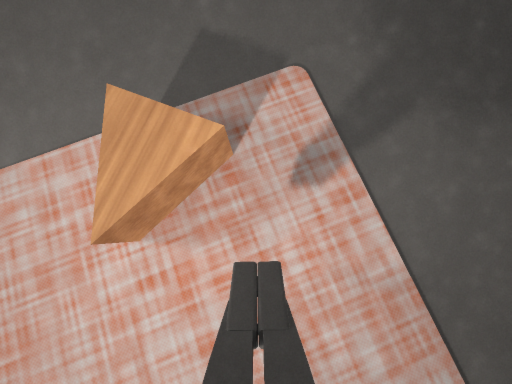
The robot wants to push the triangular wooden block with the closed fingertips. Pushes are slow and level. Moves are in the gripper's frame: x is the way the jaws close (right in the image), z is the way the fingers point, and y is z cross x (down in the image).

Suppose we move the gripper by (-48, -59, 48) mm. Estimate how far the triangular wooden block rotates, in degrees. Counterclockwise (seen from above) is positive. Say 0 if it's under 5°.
45

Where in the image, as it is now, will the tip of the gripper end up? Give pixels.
(161, 116)

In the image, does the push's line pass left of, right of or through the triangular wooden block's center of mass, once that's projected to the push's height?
Right of it

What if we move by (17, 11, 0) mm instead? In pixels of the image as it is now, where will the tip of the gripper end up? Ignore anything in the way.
(294, 286)
